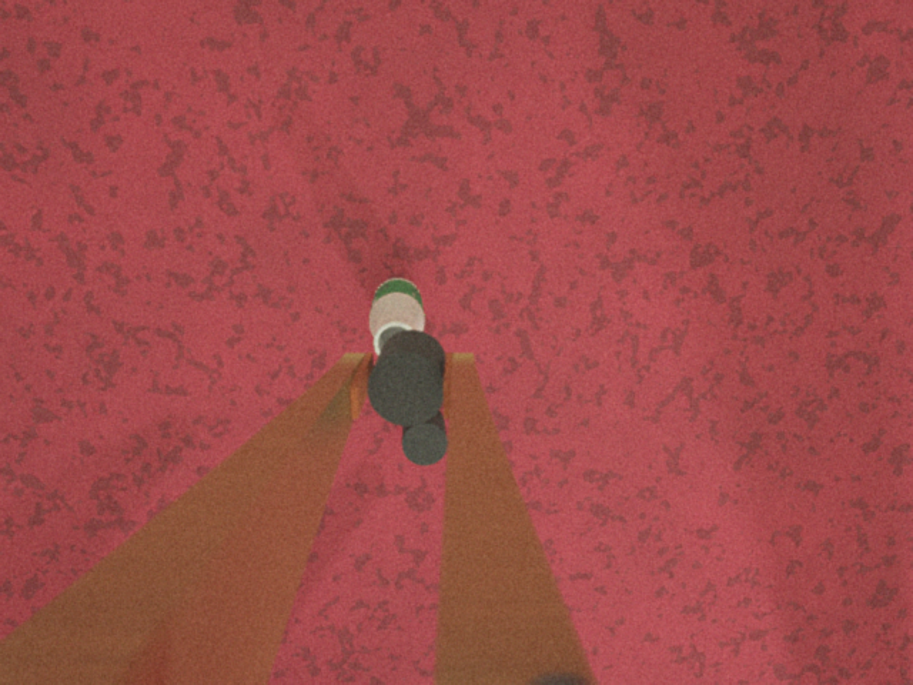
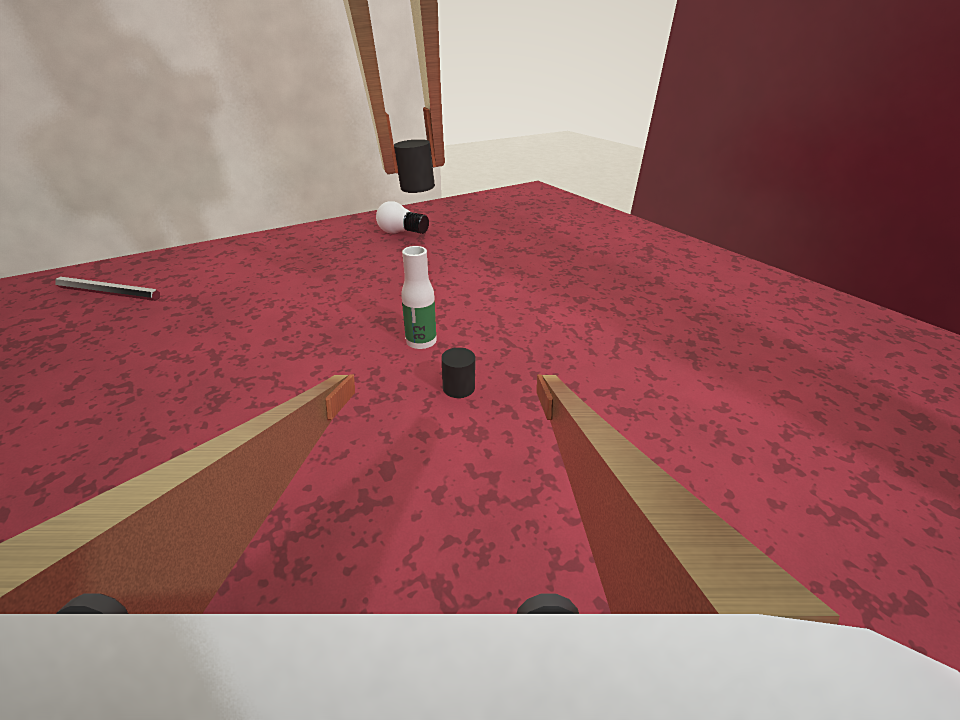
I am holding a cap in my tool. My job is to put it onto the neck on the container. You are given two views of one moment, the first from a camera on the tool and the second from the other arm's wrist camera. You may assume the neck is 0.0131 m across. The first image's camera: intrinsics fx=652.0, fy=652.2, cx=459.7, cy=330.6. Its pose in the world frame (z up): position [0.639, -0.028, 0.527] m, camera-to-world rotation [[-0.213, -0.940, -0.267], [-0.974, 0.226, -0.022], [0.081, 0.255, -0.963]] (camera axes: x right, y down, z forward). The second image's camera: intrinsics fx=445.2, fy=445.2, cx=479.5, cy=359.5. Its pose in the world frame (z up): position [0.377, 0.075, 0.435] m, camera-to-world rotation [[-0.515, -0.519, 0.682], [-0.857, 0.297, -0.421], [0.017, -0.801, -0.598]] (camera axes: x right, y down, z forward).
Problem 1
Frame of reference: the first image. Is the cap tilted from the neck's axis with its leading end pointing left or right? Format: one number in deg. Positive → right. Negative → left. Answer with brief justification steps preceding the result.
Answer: Leading end at (412, 362)
20 mm back along its center line: (406, 389)
If it were straight, that would be at (413, 389)
The difference has a component of 7.4 px left
At about 4.53 px/mm, that's 7.4 / 4.53 = 1.6 mm
Its rear end leans asin(1.6 / 20) = 5° that way, so its leading end points right
=> 5
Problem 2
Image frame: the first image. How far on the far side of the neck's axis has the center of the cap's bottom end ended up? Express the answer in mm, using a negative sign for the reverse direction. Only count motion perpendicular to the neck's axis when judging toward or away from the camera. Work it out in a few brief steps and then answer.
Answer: The first image: leading end at (412, 362), neck at (395, 343)
The second image: leading end at (417, 187), neck at (414, 250)
Let g be the gap along the axis, d the offset away from the first image's camera, and s the offset to the right in the first image
s ≈ 4.6 mm
In the first image it looks 4.7 mm out along the axis: 0.27 g + 0.96 d - 0.04 s = 4.7
In the second image it looks 30.6 mm out along the axis: 0.92 g - 0.38 d + 0.06 s = 30.6
Solving: g = 31.4 mm, d = -3.7 mm
=> -3.7
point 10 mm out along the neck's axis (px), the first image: (395, 352)
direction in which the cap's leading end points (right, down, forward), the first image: [0.00, -0.25, 0.97]
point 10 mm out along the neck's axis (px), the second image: (413, 232)
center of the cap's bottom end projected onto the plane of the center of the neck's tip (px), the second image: (421, 247)
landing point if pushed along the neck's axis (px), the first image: (411, 330)
